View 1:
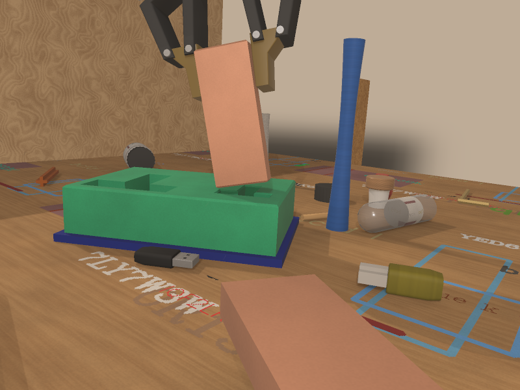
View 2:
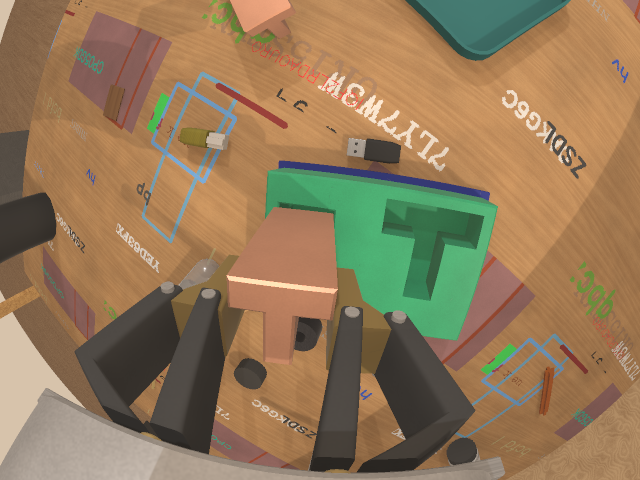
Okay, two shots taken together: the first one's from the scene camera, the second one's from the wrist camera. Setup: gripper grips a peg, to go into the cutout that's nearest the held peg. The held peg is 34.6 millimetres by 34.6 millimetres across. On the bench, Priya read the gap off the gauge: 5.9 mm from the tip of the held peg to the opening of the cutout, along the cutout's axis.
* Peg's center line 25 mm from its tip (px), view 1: [242, 145]
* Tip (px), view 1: [248, 181]
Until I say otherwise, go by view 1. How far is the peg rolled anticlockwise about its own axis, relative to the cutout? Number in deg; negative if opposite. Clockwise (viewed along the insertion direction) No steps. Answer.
-1.1
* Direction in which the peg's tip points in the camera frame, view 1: [0.15, 0.98, 0.13]
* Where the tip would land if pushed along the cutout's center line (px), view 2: [303, 234]
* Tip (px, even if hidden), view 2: [300, 237]
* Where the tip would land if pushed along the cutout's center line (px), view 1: [247, 190]
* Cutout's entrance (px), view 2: [303, 234]
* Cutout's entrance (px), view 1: [247, 190]
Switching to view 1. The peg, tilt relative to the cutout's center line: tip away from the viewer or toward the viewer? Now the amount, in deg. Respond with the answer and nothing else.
4.5° toward
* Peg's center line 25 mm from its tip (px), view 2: [296, 253]
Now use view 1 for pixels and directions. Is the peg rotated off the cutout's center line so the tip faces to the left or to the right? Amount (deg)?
11.3° right
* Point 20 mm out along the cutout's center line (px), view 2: [293, 244]
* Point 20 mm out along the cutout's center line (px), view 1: [249, 161]
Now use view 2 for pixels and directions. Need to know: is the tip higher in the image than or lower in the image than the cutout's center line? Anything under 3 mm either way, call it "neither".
neither
